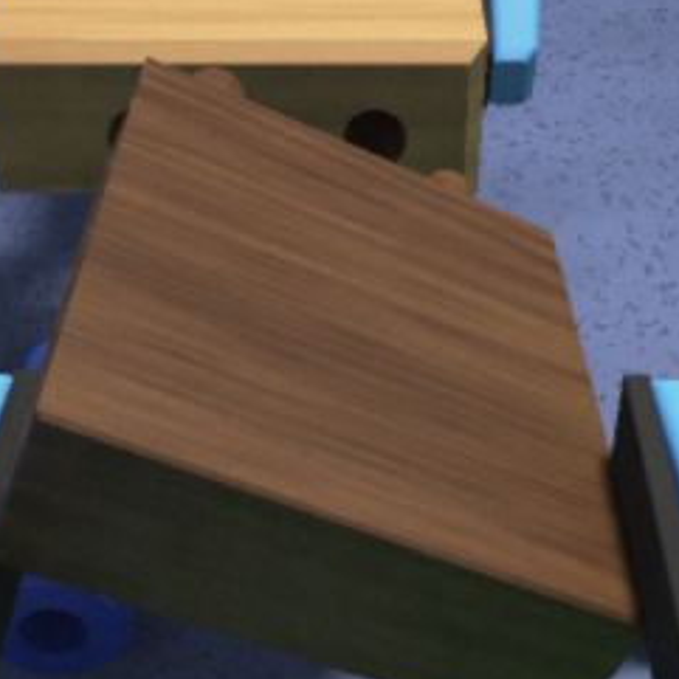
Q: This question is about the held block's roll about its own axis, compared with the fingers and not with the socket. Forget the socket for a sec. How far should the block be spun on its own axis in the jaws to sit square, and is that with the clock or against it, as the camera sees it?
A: 25 degrees against the clock
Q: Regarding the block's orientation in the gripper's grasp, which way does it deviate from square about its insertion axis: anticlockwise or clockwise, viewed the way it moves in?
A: Clockwise
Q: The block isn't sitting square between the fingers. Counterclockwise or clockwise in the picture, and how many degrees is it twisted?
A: Clockwise, 25°
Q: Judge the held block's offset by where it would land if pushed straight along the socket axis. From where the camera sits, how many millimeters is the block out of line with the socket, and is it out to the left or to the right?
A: 8.9 mm, to the right
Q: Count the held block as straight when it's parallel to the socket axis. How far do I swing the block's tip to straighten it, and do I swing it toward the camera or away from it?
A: 2°, toward the camera
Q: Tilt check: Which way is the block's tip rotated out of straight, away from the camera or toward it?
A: The tip is rotated 2° away from the camera.
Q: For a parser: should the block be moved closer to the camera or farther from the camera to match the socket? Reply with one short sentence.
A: It should be moved farther from the camera.
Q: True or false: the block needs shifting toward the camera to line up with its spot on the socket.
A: False
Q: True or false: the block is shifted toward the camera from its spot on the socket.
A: True
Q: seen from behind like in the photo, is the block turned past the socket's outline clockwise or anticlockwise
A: clockwise
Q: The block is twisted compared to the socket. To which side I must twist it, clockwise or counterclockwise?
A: Counterclockwise
